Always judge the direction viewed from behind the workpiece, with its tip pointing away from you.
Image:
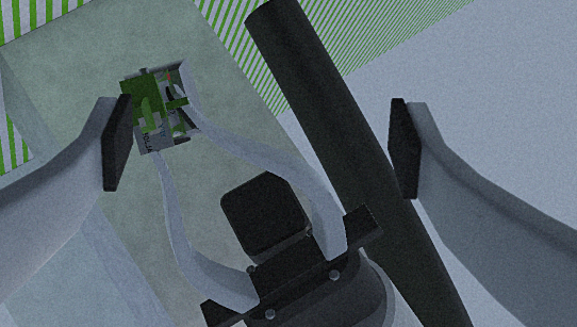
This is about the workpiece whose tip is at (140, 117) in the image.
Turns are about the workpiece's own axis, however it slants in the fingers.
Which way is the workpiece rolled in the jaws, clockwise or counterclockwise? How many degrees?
counterclockwise, 17°
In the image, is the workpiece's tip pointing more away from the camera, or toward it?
toward
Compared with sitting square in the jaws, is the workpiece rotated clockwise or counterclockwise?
counterclockwise
